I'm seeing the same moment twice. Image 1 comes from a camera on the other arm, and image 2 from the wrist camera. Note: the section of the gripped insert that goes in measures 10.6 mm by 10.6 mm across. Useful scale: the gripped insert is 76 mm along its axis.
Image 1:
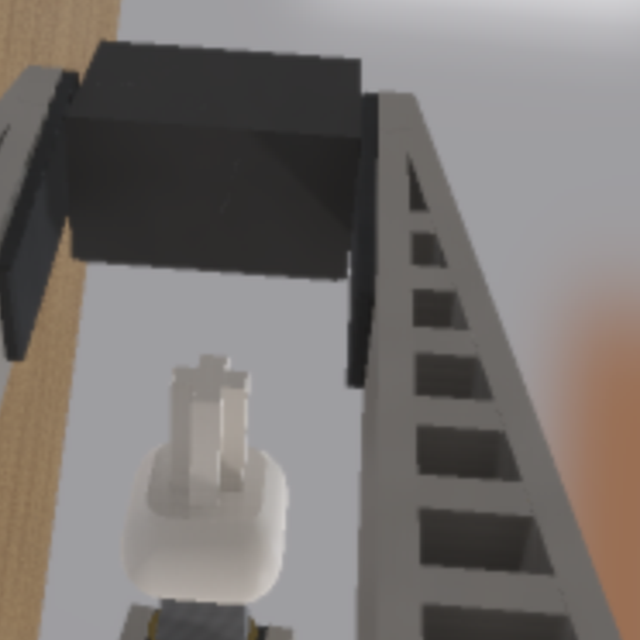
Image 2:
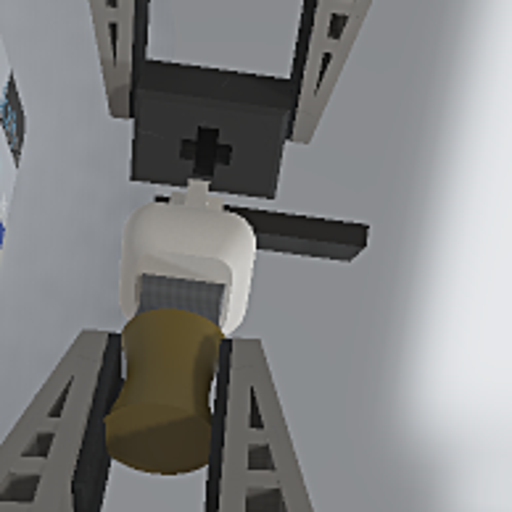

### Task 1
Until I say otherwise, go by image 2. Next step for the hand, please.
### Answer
It's lined up and straight, so slide it straight in.

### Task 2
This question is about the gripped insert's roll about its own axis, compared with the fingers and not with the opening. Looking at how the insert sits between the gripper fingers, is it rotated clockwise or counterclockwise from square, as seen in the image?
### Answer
Clockwise

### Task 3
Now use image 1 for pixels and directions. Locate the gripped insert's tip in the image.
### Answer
(210, 377)

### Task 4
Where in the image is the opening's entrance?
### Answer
(216, 227)

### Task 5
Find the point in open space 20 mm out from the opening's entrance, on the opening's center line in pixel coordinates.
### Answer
(212, 350)

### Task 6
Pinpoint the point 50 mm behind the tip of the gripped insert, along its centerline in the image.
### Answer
(202, 626)

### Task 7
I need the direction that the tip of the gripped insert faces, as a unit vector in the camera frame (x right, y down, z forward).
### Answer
[0.05, -0.86, -0.50]

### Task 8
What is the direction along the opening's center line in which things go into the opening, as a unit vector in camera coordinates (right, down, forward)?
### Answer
[0.05, -0.86, -0.50]

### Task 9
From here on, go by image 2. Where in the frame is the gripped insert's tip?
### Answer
(196, 203)

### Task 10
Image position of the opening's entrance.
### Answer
(205, 152)

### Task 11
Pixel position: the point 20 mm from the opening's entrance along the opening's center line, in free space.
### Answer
(199, 191)

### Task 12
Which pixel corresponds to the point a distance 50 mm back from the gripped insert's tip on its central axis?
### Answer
(174, 340)

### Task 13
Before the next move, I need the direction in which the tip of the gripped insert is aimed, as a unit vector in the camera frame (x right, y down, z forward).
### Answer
[0.05, -0.61, 0.79]

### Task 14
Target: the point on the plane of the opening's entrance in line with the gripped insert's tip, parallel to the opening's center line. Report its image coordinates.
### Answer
(204, 153)

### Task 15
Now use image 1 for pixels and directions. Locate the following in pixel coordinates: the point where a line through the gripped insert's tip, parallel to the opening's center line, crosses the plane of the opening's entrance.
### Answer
(215, 226)
